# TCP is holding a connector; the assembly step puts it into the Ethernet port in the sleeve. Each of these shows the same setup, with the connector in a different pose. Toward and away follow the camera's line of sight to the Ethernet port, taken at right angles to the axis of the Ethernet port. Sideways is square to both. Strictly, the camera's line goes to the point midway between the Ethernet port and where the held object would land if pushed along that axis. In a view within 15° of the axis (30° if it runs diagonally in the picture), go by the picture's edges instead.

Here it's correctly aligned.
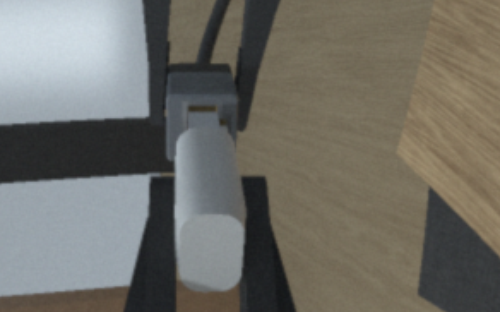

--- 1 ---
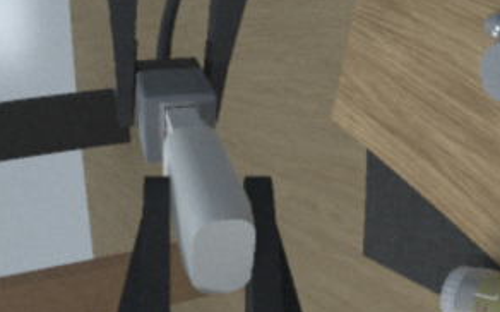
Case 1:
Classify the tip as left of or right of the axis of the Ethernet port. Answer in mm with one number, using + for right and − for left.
0.0
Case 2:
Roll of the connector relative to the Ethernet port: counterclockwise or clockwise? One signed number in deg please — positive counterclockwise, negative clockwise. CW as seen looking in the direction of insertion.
0
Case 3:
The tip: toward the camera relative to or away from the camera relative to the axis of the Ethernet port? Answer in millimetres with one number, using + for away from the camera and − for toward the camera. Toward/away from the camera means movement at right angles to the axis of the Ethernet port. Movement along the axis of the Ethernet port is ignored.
0.0
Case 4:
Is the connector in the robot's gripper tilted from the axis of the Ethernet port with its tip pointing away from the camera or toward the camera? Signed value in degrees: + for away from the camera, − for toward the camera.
0
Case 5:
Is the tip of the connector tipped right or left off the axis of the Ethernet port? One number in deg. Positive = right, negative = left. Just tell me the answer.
0
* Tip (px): (180, 130)
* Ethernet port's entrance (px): (180, 129)

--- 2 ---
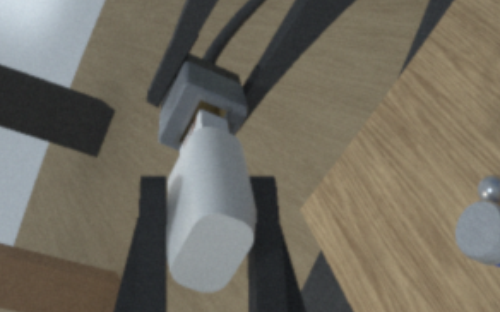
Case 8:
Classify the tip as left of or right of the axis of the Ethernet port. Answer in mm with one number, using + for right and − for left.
-0.2
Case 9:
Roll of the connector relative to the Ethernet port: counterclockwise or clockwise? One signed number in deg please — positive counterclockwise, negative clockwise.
0
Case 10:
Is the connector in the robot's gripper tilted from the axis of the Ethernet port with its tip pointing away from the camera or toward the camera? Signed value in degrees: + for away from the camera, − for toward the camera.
0
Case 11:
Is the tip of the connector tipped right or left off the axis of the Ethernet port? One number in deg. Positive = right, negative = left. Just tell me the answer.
0
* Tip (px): (202, 135)
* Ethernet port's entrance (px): (202, 126)

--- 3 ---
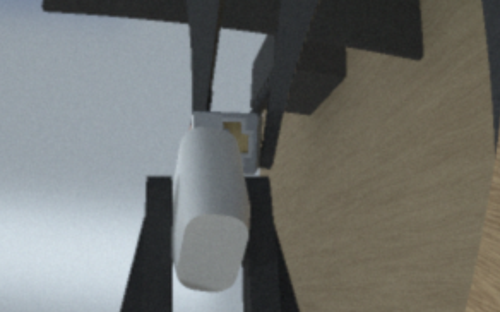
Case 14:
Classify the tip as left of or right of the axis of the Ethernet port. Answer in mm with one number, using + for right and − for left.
-2.9
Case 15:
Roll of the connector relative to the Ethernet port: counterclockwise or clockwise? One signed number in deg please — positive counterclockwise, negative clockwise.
-9
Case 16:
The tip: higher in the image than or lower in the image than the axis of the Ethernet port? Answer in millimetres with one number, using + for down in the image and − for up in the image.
-2.9
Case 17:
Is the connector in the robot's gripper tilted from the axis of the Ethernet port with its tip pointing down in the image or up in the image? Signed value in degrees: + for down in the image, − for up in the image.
-24
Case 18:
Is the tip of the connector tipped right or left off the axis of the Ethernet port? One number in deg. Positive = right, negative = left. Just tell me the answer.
-10
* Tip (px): (202, 135)
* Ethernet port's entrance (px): (228, 142)

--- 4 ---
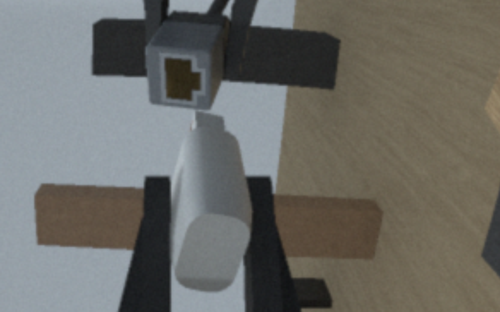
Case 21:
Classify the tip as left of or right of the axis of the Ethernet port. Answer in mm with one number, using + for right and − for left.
10.9
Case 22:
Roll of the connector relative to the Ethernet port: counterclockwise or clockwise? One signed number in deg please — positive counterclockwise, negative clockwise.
-14
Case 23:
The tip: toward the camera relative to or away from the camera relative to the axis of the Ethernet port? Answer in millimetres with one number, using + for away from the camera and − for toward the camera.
1.2
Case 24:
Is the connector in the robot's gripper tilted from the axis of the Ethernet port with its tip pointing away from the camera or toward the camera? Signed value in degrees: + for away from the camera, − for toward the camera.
14
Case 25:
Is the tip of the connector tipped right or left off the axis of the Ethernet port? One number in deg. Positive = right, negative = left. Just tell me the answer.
-10
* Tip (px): (202, 135)
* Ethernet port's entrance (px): (178, 79)

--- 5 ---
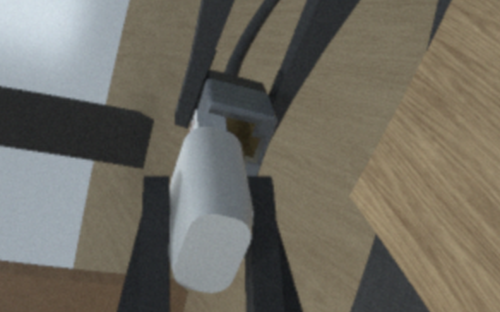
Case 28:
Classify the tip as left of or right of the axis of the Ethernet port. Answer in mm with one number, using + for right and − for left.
-7.0
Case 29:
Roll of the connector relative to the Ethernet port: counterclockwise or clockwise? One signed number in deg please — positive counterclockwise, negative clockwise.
-2
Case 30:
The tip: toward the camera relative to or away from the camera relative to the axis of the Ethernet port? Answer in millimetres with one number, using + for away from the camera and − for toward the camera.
-3.8
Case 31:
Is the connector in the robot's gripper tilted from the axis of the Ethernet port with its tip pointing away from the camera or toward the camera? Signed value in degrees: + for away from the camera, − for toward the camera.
0
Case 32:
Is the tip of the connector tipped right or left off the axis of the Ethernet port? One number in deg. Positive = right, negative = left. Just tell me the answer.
0
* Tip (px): (202, 134)
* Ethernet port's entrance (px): (234, 142)

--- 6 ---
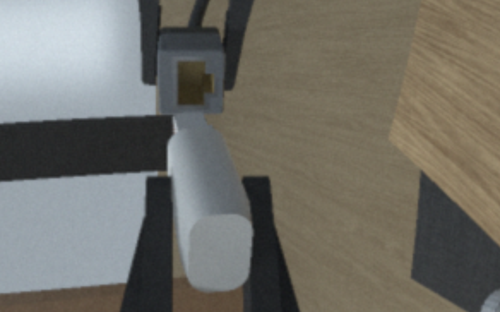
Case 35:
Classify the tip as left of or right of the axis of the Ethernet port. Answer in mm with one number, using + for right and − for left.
-1.4
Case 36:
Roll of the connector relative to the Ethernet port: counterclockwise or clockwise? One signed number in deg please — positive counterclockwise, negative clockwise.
0
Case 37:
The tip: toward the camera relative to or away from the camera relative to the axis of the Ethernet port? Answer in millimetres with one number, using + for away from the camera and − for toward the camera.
6.7
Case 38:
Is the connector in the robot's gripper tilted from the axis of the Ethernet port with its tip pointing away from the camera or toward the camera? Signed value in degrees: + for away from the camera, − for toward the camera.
-1
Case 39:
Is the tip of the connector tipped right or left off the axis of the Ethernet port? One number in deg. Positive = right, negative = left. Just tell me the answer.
-6
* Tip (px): (187, 135)
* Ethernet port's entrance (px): (191, 83)
